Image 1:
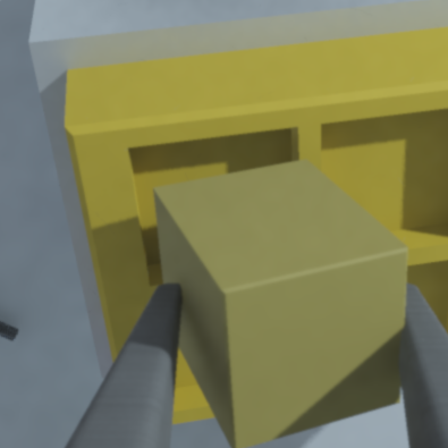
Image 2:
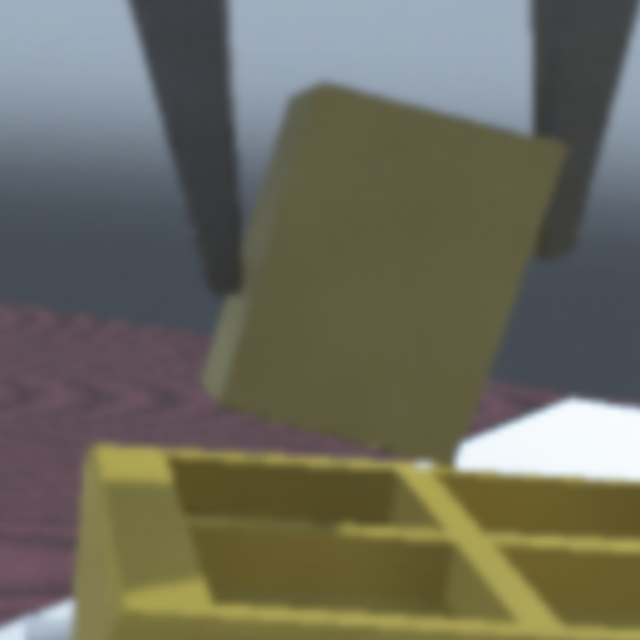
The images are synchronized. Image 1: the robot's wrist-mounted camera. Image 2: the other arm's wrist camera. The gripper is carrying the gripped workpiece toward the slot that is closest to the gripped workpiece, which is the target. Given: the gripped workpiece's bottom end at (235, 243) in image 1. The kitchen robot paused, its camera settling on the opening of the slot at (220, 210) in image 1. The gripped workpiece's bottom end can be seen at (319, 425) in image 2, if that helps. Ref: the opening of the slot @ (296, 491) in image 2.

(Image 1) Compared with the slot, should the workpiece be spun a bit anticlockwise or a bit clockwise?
anticlockwise
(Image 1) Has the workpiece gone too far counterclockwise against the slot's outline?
No
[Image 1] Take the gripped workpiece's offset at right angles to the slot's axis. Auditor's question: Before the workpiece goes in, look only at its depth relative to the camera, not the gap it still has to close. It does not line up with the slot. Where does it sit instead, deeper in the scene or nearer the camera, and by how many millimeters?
Deeper in the scene, 2.9 mm
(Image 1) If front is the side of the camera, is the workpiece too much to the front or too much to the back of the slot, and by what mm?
Too much to the back, 2.9 mm.
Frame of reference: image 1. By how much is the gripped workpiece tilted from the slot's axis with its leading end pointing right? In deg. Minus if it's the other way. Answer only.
-12
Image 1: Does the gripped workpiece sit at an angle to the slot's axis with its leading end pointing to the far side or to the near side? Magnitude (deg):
4° to the far side
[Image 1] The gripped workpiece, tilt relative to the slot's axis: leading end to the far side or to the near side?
Far side
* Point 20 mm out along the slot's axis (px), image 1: (231, 255)
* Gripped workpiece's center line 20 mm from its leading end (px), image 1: (265, 282)
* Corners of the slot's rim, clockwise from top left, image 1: (127, 147), (298, 126), (302, 264), (149, 286)
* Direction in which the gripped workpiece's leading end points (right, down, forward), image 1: [-0.36, -0.43, 0.83]
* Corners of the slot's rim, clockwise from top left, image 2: (164, 455), (398, 469), (447, 531), (183, 515)
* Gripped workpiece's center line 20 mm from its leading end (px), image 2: (359, 303)
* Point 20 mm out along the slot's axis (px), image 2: (312, 370)
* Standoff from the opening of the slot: 11.7 mm
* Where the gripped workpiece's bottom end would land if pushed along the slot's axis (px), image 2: (310, 495)
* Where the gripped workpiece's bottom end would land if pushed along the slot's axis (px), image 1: (228, 218)
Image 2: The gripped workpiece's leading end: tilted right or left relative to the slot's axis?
Left
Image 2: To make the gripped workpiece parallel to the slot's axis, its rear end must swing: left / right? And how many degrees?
11° left
